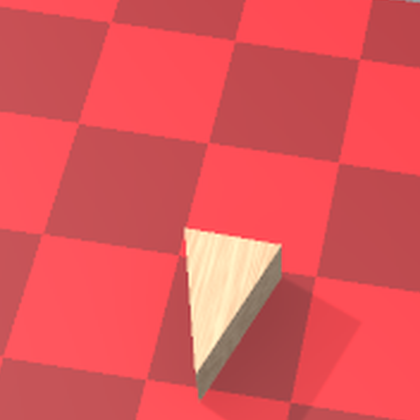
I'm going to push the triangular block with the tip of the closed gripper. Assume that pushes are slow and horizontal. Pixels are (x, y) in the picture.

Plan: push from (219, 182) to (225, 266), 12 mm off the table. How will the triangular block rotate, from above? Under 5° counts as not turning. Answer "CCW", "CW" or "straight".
straight
